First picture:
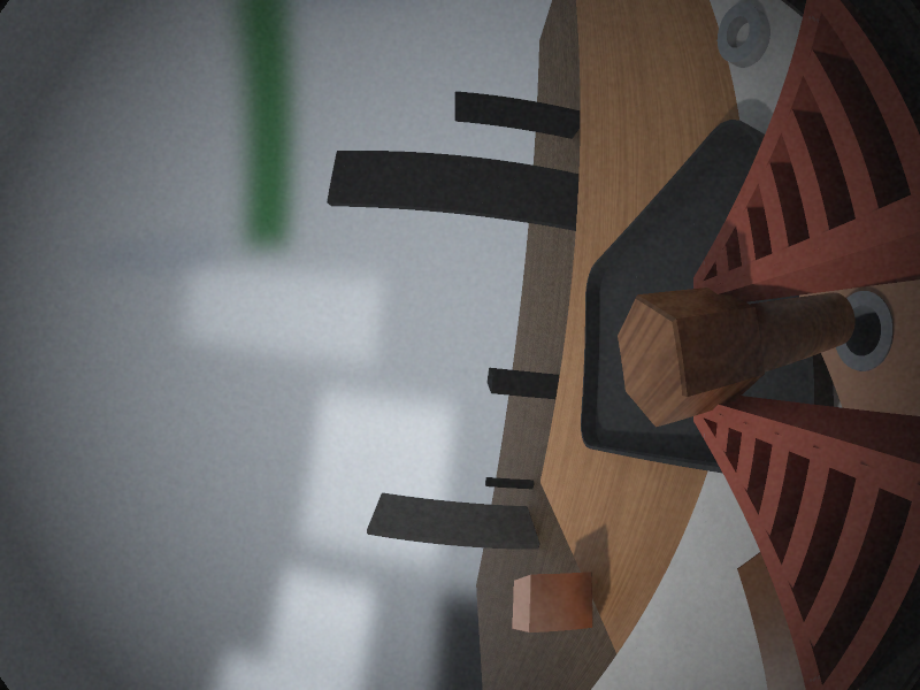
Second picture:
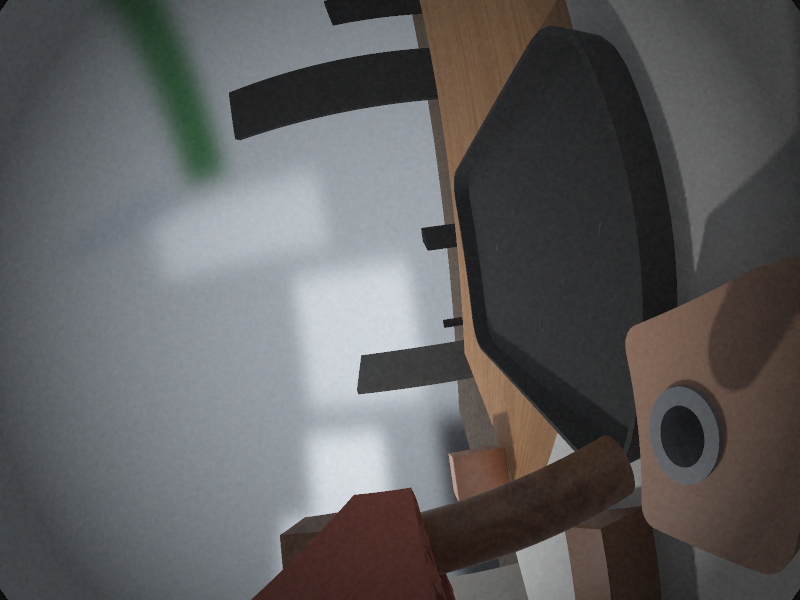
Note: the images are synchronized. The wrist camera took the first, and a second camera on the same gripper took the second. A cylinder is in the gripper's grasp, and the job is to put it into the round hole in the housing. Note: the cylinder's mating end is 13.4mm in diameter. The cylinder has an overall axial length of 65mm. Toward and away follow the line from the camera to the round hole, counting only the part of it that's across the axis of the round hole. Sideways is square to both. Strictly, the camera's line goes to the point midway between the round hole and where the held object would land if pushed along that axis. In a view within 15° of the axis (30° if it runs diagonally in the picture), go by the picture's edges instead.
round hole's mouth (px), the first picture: (862, 330)
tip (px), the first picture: (834, 319)
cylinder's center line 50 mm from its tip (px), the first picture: (711, 348)
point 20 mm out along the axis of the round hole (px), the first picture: (834, 319)
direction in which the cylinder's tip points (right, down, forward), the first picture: [0.99, -0.14, 0.03]
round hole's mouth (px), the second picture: (681, 437)
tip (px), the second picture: (616, 465)
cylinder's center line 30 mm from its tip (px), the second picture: (468, 532)
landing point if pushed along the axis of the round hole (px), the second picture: (679, 433)
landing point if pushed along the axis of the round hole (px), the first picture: (859, 329)
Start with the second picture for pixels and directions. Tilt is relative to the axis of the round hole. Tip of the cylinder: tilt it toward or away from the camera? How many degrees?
Away, 12°
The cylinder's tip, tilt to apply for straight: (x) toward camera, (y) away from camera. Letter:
y
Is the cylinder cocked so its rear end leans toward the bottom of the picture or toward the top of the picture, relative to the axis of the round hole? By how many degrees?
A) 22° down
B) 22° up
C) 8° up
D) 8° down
D
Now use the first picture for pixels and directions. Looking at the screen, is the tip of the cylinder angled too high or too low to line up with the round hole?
Too high
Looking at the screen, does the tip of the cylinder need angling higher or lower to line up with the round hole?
Lower
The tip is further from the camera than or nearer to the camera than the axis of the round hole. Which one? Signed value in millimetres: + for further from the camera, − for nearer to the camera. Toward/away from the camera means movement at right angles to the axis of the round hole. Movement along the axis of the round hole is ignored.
0.9
